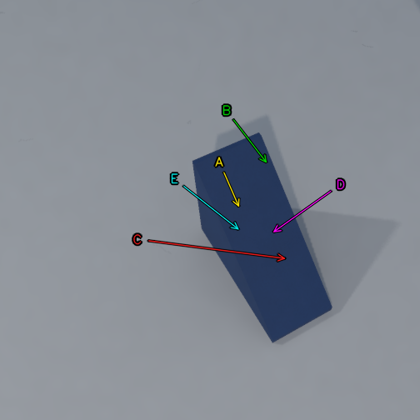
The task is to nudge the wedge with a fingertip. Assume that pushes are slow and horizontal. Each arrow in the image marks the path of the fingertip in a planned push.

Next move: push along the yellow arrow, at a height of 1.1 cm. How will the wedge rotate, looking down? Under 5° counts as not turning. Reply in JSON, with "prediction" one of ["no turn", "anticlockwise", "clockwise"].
{"prediction": "no turn"}
